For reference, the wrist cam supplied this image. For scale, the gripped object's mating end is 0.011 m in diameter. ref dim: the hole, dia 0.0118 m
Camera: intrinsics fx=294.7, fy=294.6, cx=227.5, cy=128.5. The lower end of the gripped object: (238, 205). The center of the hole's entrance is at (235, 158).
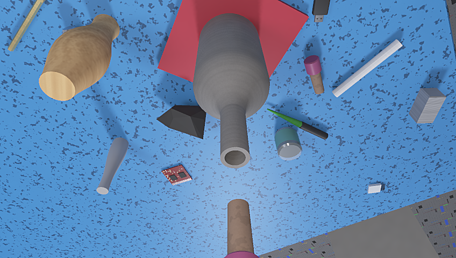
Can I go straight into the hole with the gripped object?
Yes. It's lined up and straight, so slide it straight in.
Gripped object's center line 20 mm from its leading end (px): (240, 244)
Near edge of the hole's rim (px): (234, 150)
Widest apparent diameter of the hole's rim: 21 px
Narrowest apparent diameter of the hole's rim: 15 px
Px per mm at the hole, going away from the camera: 1.3
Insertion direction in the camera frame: [-0.02, -0.63, 0.77]
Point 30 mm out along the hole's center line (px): (237, 202)
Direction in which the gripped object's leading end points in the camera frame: [-0.02, -0.63, 0.77]
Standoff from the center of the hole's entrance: 31.7 mm
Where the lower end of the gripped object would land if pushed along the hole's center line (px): (235, 158)
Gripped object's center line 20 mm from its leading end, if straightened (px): (240, 245)
